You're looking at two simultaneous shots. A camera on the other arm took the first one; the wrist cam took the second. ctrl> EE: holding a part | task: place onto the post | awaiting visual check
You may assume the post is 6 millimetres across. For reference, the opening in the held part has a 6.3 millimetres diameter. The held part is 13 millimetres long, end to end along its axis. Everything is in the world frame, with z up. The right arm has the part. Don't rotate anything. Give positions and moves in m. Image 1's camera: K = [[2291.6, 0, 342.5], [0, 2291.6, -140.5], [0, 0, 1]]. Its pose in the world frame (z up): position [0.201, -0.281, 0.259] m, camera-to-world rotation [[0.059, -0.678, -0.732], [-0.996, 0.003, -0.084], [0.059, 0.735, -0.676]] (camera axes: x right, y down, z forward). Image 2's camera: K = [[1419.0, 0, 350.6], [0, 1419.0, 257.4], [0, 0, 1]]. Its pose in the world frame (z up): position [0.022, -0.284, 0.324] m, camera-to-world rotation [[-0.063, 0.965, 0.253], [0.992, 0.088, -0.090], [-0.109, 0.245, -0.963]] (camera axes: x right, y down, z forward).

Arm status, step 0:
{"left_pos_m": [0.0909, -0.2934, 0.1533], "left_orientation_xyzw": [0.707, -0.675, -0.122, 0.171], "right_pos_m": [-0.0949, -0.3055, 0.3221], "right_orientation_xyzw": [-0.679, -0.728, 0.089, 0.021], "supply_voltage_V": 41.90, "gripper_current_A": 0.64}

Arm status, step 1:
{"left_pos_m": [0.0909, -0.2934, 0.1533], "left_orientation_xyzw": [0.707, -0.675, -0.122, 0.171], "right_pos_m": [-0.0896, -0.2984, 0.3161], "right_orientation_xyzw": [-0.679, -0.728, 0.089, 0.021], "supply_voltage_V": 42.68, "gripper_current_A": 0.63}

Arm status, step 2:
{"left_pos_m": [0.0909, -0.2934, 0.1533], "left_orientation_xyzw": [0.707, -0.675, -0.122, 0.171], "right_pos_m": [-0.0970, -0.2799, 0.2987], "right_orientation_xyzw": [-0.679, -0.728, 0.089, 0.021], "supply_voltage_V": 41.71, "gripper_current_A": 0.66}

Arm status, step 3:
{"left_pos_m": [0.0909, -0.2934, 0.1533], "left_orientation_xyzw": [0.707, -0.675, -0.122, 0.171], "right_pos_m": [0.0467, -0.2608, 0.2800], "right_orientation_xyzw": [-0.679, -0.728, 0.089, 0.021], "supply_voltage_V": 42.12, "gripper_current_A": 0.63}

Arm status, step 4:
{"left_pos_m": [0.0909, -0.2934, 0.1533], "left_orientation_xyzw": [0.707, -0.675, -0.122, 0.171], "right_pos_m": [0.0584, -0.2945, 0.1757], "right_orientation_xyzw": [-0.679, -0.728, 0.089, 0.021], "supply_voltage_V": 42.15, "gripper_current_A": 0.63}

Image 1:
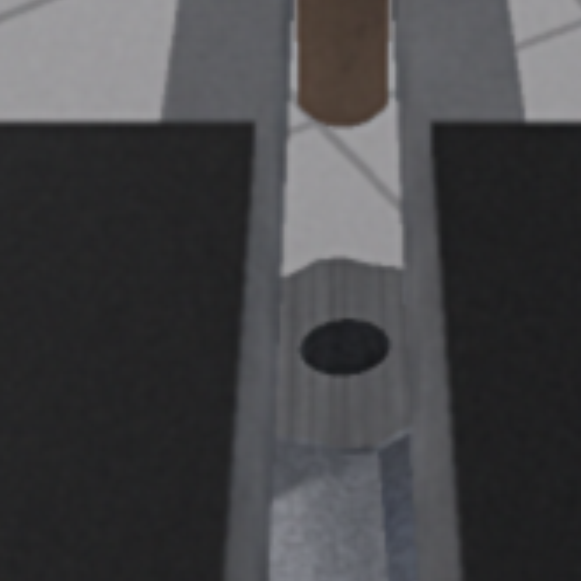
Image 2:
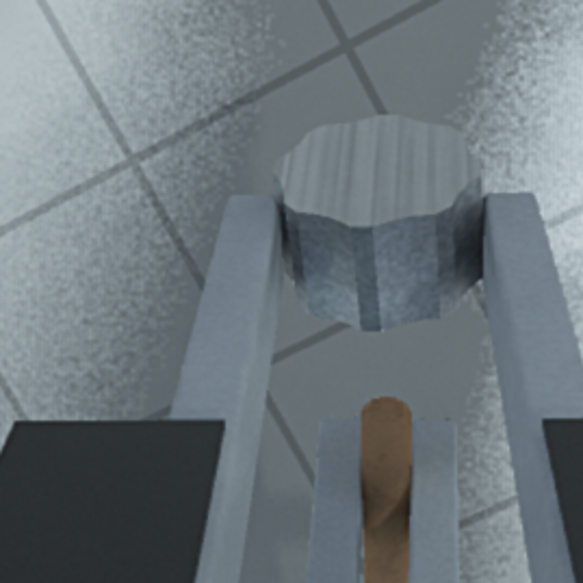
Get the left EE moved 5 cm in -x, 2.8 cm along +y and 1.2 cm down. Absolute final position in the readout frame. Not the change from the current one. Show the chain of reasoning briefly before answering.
Now at [0.0909, -0.2934, 0.1533]
Move by [-0.0500, 0.0280, -0.0120]
x: 0.0909 - 0.0500 = 0.0409
y: -0.2934 + 0.0280 = -0.2654
z: 0.1533 - 0.0120 = 0.1413
Answer: [0.0409, -0.2654, 0.1413]
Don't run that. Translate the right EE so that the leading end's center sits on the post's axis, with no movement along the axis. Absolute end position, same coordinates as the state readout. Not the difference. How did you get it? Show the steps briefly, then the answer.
Now at [0.0584, -0.2945, 0.1757]
Move by [0.0014, 0.0004, 0.0027]
x: 0.0584 + 0.0014 = 0.0598
y: -0.2945 + 0.0004 = -0.2941
z: 0.1757 + 0.0027 = 0.1784
Answer: [0.0598, -0.2941, 0.1784]
